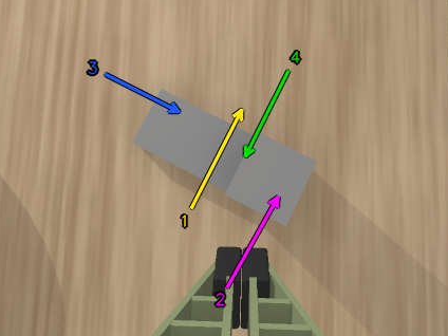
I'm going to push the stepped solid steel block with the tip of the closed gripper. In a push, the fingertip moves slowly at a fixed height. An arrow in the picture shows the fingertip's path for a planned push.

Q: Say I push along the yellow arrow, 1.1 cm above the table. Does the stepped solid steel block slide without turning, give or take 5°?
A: No.
